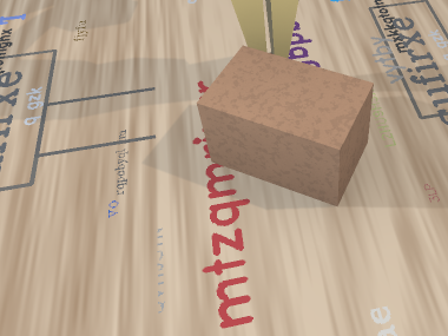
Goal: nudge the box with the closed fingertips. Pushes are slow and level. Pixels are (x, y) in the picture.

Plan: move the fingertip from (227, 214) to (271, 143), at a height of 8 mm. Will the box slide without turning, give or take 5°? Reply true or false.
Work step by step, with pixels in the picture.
In the picture, it goes mostly up.
The center of mass is at (289, 124). Projected to the push's height, it's at (290, 142).
The push's line passes left of the center of mass.
Pushing up, left of the center of mass, turns it clockwise.
Answer: false
